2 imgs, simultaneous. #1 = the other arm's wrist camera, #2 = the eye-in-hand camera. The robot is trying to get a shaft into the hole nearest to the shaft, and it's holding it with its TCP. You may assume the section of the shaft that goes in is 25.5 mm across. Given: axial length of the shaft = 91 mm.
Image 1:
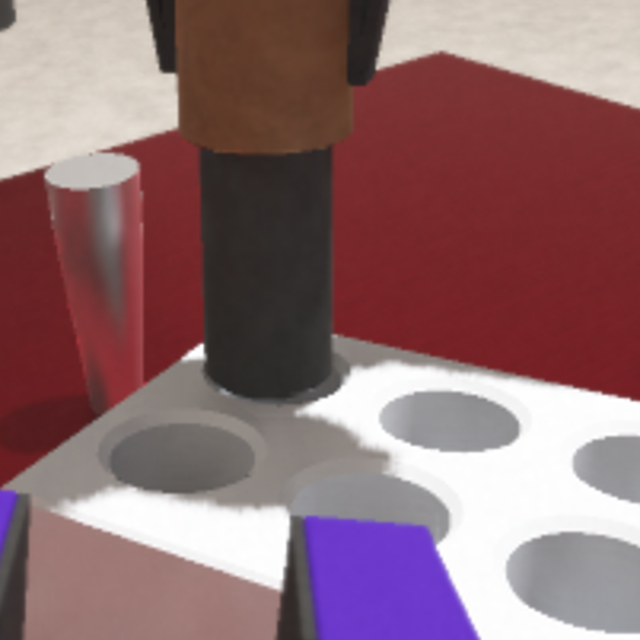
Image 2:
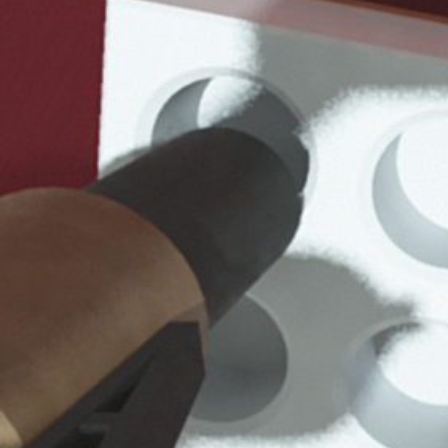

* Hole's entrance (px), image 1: [276, 370]
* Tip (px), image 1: [268, 375]
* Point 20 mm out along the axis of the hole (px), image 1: [277, 279]
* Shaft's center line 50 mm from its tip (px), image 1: [265, 134]
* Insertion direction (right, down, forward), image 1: [0.02, 0.95, 0.30]
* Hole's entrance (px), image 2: [226, 158]
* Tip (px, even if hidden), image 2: [227, 199]
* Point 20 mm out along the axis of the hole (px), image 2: [177, 190]
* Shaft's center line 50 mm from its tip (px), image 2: [77, 313]
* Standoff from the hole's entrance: 2 mm
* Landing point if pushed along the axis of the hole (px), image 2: [231, 195]
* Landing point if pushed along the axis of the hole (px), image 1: [268, 384]

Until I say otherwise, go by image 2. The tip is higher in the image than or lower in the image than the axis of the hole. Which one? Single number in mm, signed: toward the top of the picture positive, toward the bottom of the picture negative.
-7

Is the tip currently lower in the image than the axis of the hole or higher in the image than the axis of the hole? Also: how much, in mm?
Lower, 7 mm

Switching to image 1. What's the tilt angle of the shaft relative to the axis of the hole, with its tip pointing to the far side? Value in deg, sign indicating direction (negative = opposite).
0
